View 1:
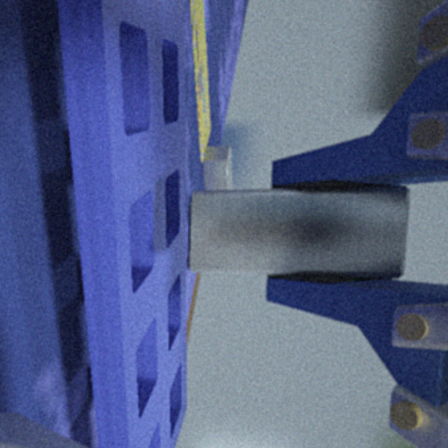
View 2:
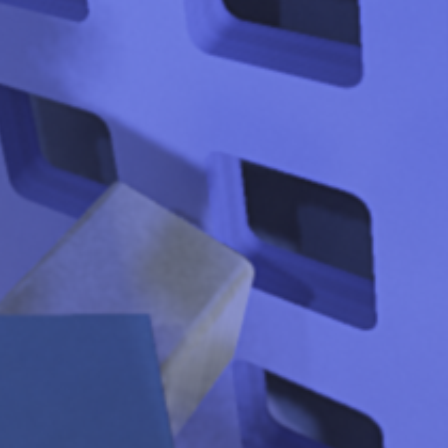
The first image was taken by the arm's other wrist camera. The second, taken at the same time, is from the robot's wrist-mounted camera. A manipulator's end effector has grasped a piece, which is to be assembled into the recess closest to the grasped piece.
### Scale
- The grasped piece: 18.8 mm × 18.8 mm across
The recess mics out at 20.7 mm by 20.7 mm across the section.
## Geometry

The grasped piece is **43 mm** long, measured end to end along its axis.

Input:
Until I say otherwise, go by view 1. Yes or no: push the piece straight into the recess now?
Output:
No. Roll the piece 16° counterclockwise, as seen from its back end. Move the piece 2.4 mm down in the image and 9.0 mm towards the camera. Then guide it straight in.
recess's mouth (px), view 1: [142, 240]
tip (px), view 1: [193, 231]
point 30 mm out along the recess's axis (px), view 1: [278, 244]
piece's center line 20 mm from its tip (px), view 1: [279, 232]
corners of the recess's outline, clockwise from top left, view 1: [127, 206], [152, 188], [154, 266], [132, 297]
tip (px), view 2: [176, 266]
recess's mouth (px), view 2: [288, 239]
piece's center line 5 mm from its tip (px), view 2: [153, 293]
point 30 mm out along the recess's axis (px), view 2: [157, 424]
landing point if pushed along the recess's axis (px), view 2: [218, 213]
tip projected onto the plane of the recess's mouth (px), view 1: [152, 230]
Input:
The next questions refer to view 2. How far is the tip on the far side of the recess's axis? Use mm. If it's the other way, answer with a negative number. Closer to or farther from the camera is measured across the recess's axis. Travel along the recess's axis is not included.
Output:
4.5
